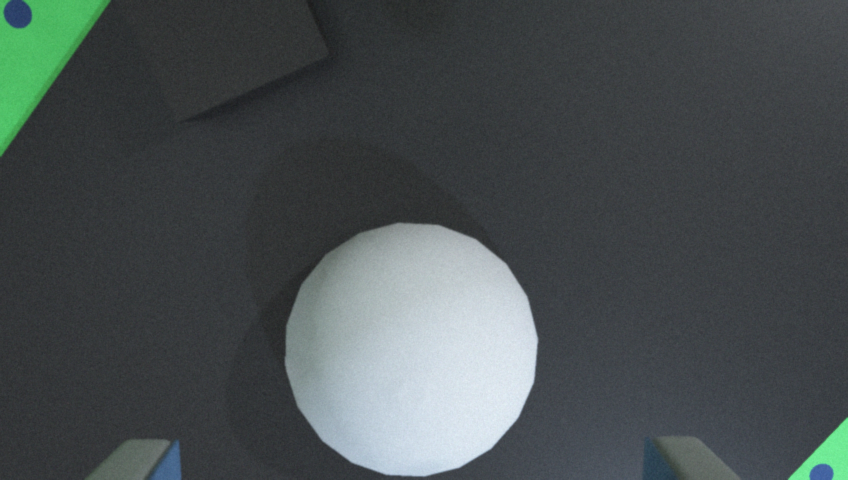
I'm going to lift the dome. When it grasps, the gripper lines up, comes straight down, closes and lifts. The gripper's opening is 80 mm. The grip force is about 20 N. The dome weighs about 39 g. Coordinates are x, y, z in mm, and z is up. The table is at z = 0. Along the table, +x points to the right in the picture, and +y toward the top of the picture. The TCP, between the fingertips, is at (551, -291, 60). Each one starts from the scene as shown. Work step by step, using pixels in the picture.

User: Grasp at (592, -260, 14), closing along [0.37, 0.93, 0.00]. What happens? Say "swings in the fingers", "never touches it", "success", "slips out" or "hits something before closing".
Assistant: Open fingertips: (519, 399) and (663, 80)
Their height above the table: 14 mm
Way in: a finger hits the dome at (495, 424).
Answer: hits something before closing

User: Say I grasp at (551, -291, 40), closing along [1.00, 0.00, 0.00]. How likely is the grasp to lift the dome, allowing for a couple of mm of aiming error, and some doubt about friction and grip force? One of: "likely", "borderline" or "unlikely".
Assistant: Open fingertips: (212, 420) and (611, 418)
Their height above the table: 40 mm
Way in: clear.
Between the pads: nothing. They close 8 mm short of it.
Answer: unlikely
